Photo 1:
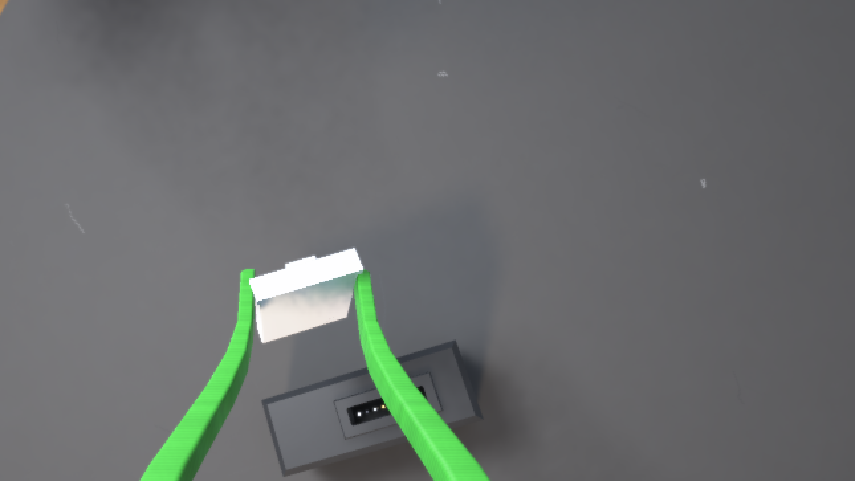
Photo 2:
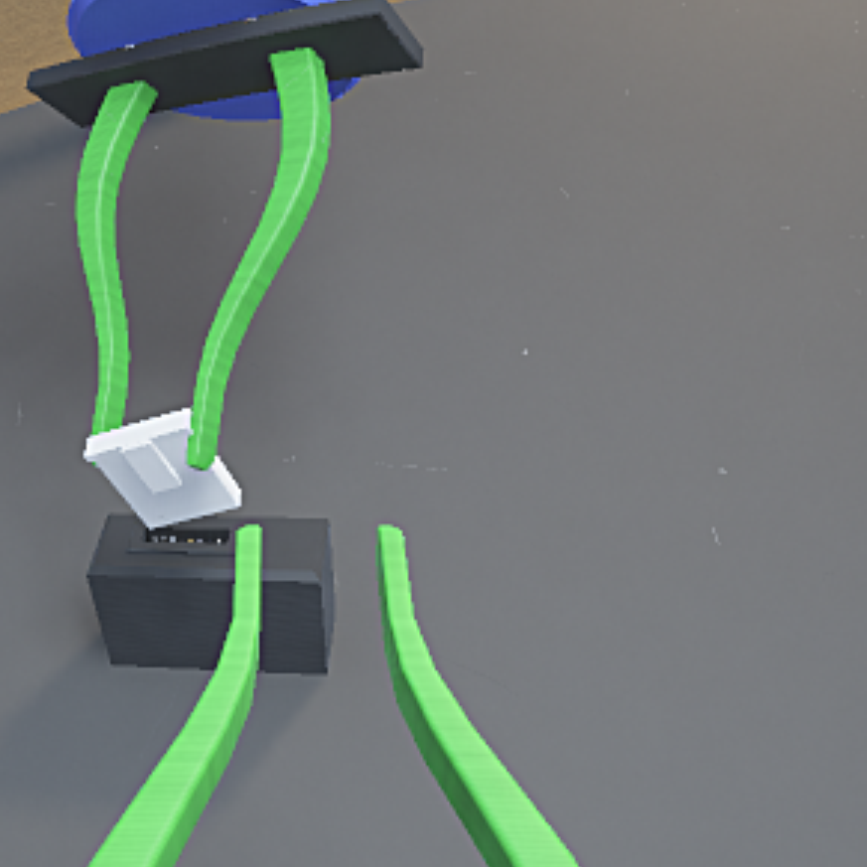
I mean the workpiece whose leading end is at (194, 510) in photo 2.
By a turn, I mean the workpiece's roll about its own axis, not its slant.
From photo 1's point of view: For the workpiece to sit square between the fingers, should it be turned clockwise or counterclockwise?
clockwise
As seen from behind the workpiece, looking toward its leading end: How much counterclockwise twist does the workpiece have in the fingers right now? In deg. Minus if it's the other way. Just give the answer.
+18
